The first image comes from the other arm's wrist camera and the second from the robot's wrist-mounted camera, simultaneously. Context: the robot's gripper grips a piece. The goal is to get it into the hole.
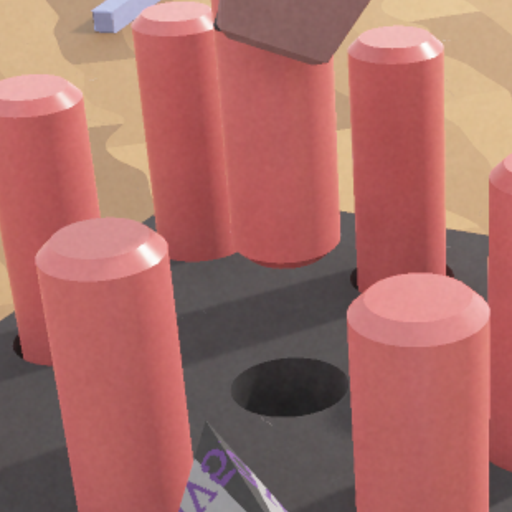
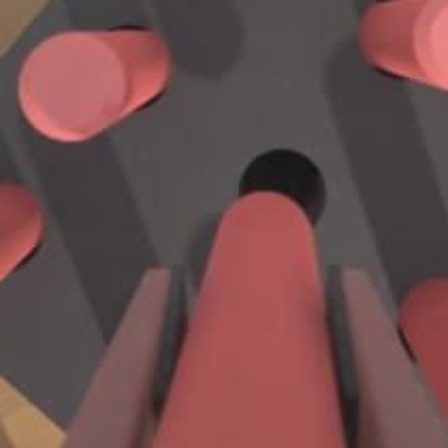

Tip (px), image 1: (286, 249)
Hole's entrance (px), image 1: (289, 386)
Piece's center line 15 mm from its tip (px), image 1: (280, 147)
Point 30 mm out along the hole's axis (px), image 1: (275, 196)
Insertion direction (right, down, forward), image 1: [0.02, 0.85, 0.53]
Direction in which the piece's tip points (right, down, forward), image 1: [0.01, 0.83, 0.56]
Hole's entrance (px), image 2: (282, 194)
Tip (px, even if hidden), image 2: (265, 236)
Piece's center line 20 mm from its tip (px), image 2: (261, 289)
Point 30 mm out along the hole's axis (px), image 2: (290, 247)
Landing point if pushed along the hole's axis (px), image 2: (263, 196)
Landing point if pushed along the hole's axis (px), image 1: (297, 398)

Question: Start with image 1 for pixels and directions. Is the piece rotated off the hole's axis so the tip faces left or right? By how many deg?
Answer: 0°

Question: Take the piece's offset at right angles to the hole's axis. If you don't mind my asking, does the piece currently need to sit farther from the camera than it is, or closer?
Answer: farther

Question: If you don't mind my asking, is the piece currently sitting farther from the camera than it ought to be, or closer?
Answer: closer

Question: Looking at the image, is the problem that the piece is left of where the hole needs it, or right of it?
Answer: It's right of it.

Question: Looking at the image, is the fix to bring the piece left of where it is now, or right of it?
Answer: The fix is to bring it left.

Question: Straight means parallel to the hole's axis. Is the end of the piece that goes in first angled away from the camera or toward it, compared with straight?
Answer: away
